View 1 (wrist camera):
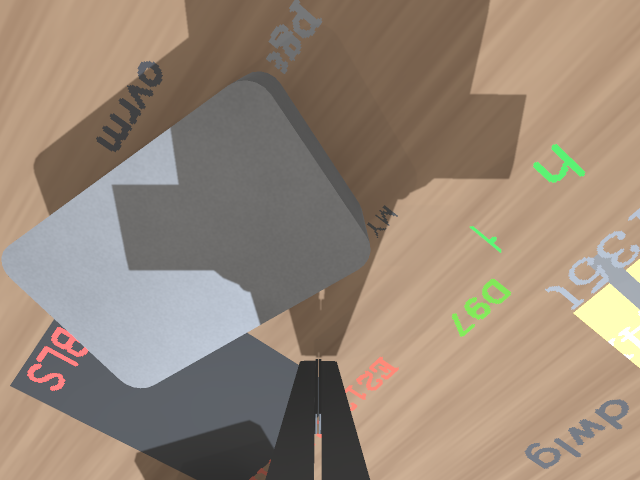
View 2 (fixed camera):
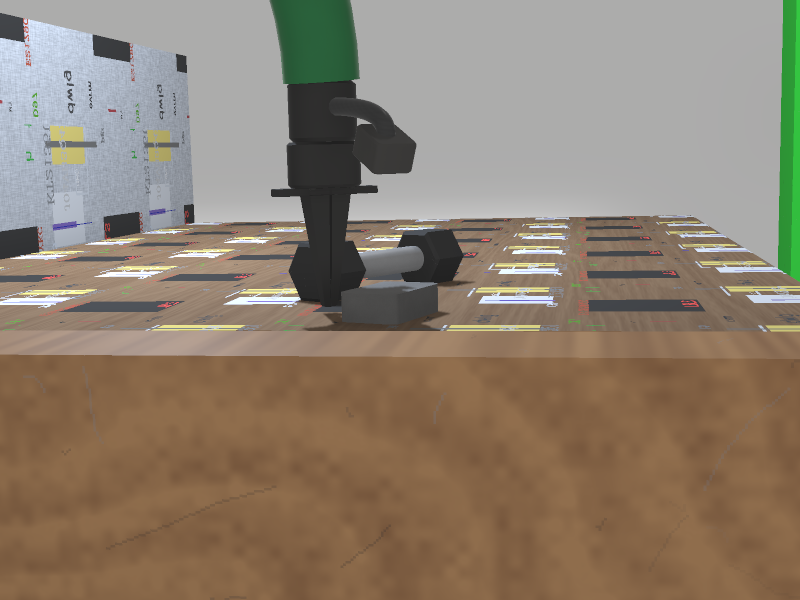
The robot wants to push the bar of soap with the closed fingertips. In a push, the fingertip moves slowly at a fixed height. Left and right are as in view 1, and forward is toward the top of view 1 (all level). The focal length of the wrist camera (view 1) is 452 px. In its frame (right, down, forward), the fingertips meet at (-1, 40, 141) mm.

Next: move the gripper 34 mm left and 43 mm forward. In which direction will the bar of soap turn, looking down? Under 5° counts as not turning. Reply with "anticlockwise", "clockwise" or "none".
clockwise

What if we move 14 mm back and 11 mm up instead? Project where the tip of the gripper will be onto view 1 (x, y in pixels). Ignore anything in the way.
(318, 430)

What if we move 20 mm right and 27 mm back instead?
(376, 431)

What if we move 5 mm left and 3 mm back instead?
(300, 374)

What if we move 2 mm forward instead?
(318, 364)
